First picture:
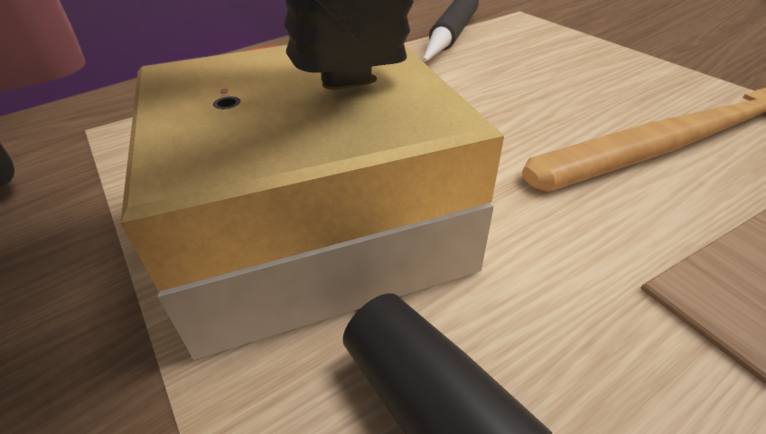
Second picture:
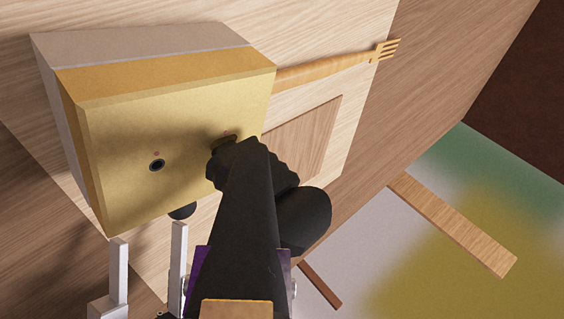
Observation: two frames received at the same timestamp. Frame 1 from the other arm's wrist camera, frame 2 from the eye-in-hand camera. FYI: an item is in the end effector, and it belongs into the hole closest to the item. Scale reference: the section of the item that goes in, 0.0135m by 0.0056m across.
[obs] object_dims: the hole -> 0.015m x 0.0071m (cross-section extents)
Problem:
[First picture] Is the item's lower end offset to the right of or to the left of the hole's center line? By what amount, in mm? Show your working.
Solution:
Tip at (346, 80), hole at (349, 81)
Gap along the axis ≈ 1.2 mm
Pushed straight in, it lands at (346, 84)
Its miss has a component of 3.2 px to the left
Scale that way ≈ 3.79 px/mm
Offset = 3.2 / 3.79 = 0.8 mm
Answer: left, 0.8 mm
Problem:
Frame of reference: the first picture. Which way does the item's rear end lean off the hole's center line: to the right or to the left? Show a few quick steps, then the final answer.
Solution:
Tip at (346, 80)
10 mm back along its center line: (347, 42)
If it were straight, that would be at (343, 41)
The difference has a component of 3.9 px to the right
At about 4.08 px/mm, that's 3.9 / 4.08 = 1.0 mm
Its rear end leans asin(1.0 / 10) = 6° that way, so its tip points to the left
Answer: right
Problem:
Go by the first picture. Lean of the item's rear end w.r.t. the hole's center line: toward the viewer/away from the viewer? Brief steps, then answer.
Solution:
If it were straight, the item would be seen about 66° from end-on
It's seen about 64° from end-on
Its rear end leans 66 - 64 = 2° toward the viewer, so its tip points away from the viewer
Answer: toward
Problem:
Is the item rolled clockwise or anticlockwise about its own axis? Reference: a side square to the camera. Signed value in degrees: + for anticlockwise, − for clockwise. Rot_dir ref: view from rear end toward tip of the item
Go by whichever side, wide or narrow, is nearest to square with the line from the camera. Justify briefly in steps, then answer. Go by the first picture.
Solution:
Across its tip, its midline runs from (323, 83) to (368, 77)
Square to the camera, that would run from (322, 79) to (370, 81)
So it's rolled about 22° anticlockwise
Answer: 22
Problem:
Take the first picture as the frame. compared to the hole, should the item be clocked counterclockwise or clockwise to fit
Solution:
clockwise
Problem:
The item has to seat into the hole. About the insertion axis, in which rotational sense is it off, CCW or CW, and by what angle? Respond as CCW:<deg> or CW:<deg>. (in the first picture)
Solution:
CCW:4
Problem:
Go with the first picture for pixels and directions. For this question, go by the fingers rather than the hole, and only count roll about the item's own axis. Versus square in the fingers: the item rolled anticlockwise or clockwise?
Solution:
clockwise
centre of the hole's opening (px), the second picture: (224, 142)
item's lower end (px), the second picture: (222, 147)
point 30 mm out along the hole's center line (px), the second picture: (263, 184)
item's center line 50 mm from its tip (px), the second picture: (298, 223)
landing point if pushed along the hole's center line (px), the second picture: (221, 146)
